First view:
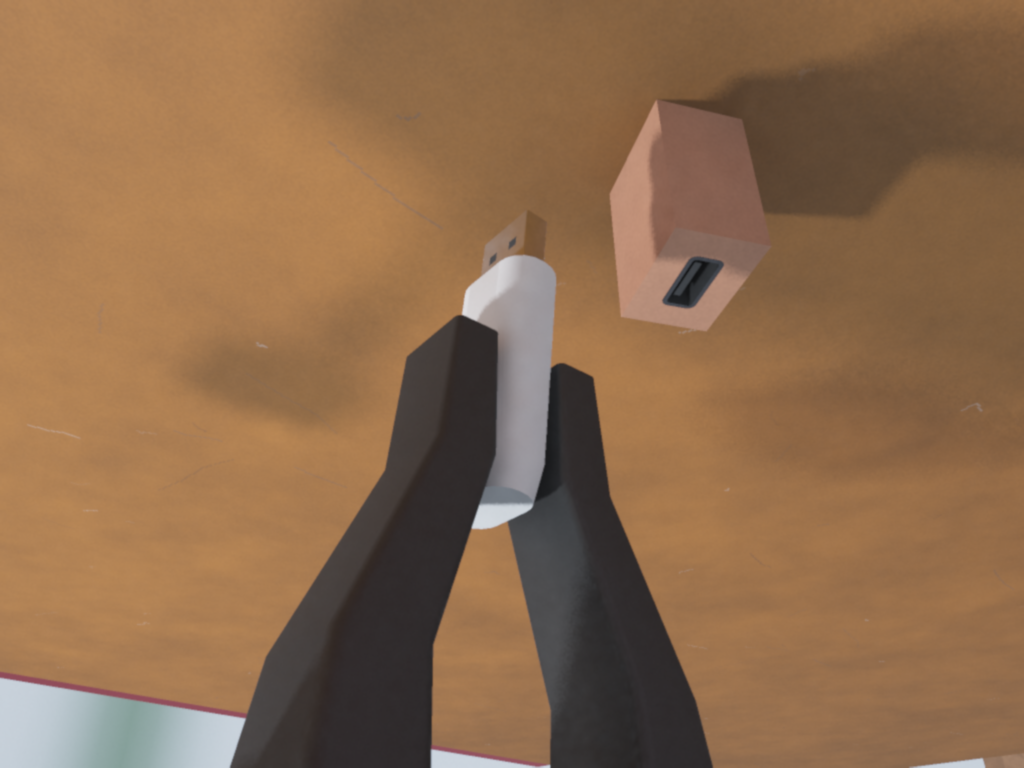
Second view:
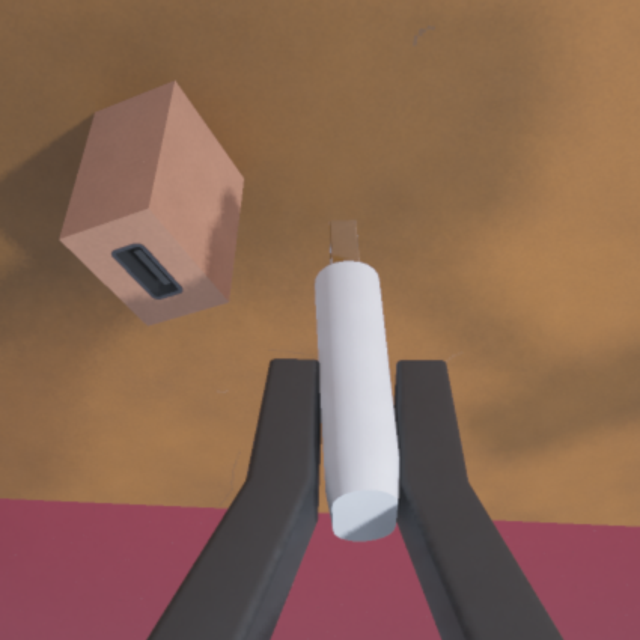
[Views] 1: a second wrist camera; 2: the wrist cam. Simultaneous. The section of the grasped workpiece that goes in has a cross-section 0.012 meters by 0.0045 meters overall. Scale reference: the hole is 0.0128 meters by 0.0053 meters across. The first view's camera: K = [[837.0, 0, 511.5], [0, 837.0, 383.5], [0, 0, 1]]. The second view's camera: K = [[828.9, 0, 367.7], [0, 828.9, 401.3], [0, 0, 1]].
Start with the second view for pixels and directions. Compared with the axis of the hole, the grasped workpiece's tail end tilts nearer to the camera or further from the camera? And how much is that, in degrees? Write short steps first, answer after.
If it were straight, the grasped workpiece would be seen about 46° from end-on
It's seen about 44° from end-on
Its tail end leans 46 - 44 = 2° nearer to the camera, so its tip points further from the camera
So: nearer, 2°
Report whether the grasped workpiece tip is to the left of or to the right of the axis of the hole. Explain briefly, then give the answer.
Tip at x=342, y=245, hole at x=148, y=272
Gap along the axis ≈ 1.7 mm
Pushed straight in, it lands at x=343, y=238
Its miss has a component of 189.9 px to the right
Scale that way ≈ 5.68 px/mm
Offset = 189.9 / 5.68 = 33.4 mm
So: right
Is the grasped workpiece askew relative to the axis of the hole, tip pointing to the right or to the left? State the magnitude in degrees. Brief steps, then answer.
Tip at x=342, y=245
50 mm back along its center line: x=363, y=499
If it were straight, that would be at x=337, y=506
The difference has a component of 23.1 px to the right
At about 7.09 px/mm, that's 23.1 / 7.09 = 3.3 mm
Its tail end leans asin(3.3 / 50) = 4° that way, so its tip points to the left
So: left, 4°
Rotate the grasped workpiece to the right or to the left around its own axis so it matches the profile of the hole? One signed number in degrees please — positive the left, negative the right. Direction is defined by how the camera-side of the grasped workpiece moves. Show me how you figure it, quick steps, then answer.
Across its tip, its midline runs from x=329, y=246 to x=355, y=245
Matched to the hole, that would run from x=331, y=250 to x=354, y=241
So it's rolled about 24° to the right
So: 24
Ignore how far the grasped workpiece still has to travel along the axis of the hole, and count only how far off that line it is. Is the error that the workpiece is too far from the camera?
No
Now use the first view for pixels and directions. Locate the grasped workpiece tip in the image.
x=515, y=233
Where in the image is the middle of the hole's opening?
x=692, y=283
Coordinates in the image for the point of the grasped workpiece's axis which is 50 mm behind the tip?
x=488, y=491
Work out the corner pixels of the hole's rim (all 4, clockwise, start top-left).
x=694, y=258, x=720, y=263, x=690, y=306, x=665, y=301
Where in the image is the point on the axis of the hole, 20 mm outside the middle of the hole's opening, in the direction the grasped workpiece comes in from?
x=705, y=370
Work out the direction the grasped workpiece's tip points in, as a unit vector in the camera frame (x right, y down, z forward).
[0.08, -0.82, 0.57]
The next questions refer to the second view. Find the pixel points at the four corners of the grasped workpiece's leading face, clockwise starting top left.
x=329, y=220, x=355, y=218, x=355, y=269, x=330, y=270
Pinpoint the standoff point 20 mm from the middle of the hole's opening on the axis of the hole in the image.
x=130, y=360
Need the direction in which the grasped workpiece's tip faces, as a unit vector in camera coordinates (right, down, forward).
[-0.07, -0.81, 0.58]
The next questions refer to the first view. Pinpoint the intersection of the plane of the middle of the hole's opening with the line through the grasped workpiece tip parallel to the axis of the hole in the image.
x=515, y=226
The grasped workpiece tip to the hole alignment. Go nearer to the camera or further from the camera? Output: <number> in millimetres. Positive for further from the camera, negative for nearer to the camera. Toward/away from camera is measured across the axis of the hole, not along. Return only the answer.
20.2
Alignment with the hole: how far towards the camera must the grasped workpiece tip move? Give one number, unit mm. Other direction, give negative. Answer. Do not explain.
-20.2
